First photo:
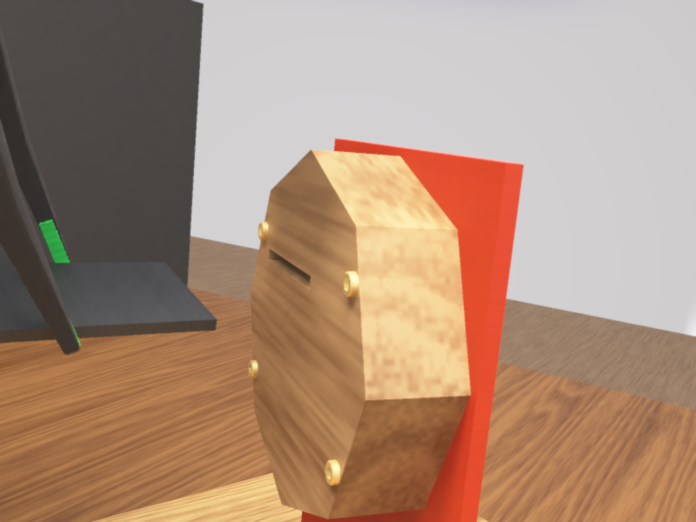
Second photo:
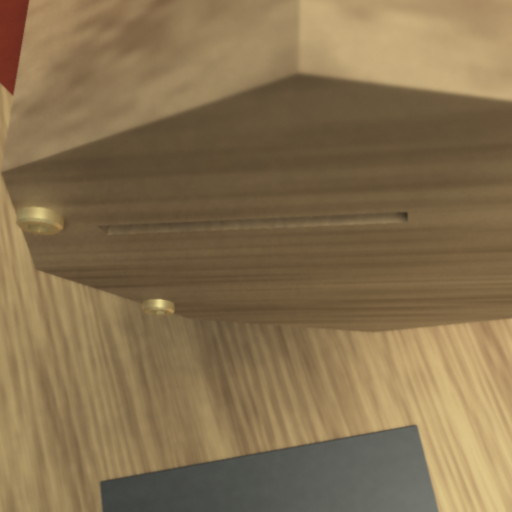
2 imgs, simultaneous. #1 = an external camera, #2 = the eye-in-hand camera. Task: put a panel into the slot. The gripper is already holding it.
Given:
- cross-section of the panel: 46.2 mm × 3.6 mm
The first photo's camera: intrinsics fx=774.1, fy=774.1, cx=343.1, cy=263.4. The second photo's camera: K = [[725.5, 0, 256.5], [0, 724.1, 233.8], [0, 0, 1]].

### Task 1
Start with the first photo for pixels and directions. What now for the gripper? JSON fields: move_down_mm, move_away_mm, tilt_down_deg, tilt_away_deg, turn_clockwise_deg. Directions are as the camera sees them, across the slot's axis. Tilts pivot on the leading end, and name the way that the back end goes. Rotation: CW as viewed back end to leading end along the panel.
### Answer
{"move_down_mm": -9.0, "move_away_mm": -1.0, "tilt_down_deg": -2, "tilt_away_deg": 12, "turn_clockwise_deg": -10}

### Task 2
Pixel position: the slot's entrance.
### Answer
[287, 267]

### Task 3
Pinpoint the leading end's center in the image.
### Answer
[188, 293]

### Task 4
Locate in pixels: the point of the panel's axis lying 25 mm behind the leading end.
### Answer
[109, 296]

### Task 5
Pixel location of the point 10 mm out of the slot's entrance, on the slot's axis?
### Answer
[258, 266]

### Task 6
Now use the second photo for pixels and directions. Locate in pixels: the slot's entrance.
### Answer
[248, 224]

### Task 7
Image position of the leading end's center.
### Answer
[259, 453]

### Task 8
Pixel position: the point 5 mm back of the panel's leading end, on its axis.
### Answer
[265, 489]

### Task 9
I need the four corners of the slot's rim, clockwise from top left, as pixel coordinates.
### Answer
[97, 225], [407, 211], [407, 222], [107, 234]

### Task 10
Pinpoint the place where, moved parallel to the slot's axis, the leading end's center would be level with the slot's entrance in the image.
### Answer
[266, 243]

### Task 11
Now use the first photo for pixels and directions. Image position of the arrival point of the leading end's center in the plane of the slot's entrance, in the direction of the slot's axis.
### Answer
[286, 294]

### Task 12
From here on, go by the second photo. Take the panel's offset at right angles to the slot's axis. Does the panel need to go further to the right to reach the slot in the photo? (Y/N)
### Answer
N

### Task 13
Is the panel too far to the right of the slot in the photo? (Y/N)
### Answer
Y
